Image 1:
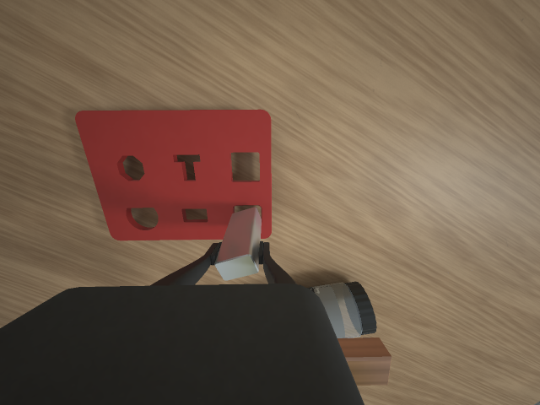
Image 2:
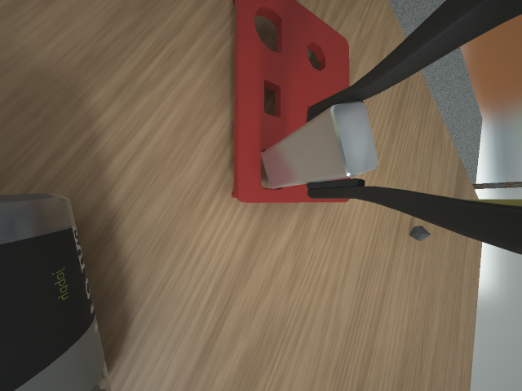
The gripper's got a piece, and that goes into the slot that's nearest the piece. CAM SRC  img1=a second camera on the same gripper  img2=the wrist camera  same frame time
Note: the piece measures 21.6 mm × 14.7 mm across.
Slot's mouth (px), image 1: (247, 215)
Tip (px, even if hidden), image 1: (246, 217)
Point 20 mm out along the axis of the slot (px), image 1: (244, 225)
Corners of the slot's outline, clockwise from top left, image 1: (232, 206), (261, 205), (261, 223), (234, 224)
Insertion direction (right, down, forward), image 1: [-0.01, -0.30, 0.95]
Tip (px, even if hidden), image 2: (276, 168)
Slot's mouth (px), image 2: (272, 169)
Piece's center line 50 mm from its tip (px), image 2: (346, 141)
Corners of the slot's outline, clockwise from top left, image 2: (261, 148), (283, 152), (283, 188), (261, 187)
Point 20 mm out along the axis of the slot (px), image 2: (294, 163)
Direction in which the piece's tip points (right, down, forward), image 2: [-0.37, 0.03, 0.93]
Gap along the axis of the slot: 4.3 mm
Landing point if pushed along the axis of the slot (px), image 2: (272, 169)
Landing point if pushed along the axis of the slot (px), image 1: (247, 215)
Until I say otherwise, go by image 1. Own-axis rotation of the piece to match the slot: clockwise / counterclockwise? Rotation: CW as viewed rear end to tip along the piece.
Clockwise
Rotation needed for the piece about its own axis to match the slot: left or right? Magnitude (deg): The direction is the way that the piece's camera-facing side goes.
Right, 17 deg
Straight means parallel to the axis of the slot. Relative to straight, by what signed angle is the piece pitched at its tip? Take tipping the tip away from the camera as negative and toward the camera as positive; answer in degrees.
+8°
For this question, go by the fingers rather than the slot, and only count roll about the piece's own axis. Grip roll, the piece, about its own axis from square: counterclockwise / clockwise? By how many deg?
Counterclockwise, 17 deg
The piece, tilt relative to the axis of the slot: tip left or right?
Left
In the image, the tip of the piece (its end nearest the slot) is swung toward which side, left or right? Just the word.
left
